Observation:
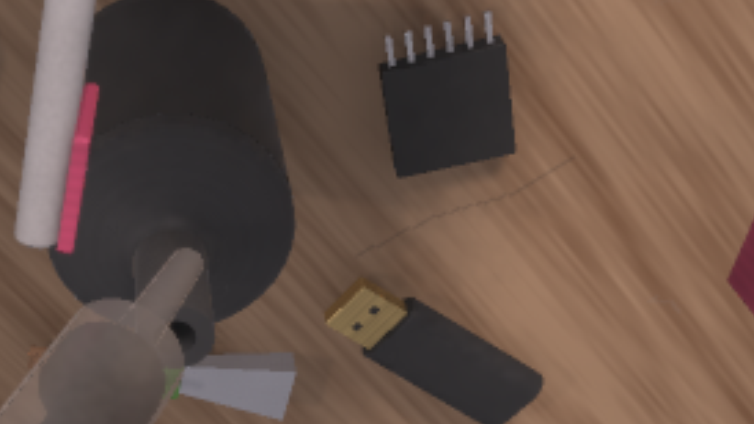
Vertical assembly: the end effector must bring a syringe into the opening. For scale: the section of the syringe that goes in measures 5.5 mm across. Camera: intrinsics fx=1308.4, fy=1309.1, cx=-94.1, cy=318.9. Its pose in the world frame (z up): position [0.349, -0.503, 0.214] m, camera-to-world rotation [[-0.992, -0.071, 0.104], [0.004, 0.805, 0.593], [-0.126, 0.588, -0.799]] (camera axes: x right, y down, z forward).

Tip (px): (187, 262)
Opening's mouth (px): (175, 337)
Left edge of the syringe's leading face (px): (171, 261)
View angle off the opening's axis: 37°
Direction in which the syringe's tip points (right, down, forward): [0.48, -0.50, 0.72]
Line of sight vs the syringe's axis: 34°
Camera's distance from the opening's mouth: 19.8 cm
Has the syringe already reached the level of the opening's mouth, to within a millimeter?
No
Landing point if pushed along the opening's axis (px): (183, 215)
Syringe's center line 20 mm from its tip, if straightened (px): (195, 355)
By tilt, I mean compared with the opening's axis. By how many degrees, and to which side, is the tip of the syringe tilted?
21° to the right
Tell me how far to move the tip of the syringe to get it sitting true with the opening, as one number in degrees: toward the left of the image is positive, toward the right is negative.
21°
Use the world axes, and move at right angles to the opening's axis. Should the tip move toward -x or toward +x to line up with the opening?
-x
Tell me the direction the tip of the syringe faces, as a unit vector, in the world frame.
[-0.37, 0.03, -0.93]
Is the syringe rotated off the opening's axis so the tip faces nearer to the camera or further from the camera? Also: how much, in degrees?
6° further
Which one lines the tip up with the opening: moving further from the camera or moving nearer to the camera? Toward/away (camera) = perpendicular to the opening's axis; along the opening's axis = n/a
Further
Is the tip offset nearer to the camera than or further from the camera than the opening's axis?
Nearer
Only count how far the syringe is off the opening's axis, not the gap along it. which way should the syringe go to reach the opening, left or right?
left
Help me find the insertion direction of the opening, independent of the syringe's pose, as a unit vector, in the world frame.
[0.00, 0.00, -1.00]
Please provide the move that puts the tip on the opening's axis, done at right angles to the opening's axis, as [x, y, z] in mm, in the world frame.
[-1.3, 21.3, 0.0]
